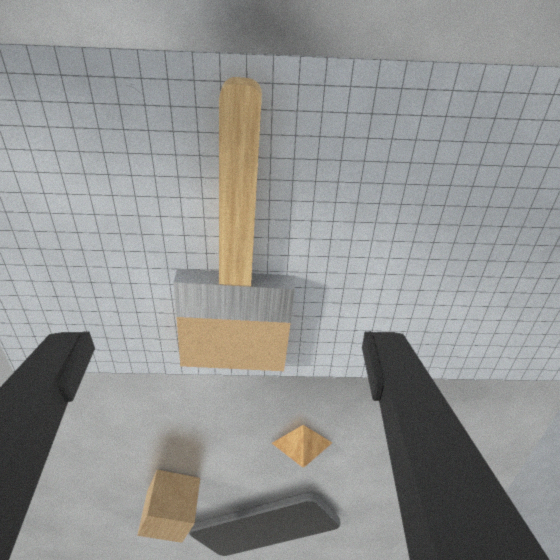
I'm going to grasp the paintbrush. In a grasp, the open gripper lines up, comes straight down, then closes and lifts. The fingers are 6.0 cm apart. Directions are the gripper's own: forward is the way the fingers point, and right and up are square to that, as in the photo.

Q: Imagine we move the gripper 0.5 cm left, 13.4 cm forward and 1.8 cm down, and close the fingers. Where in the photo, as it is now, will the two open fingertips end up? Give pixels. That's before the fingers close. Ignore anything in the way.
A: (178, 164) and (303, 164)

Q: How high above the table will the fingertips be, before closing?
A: 0.6 cm

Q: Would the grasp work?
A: Yes
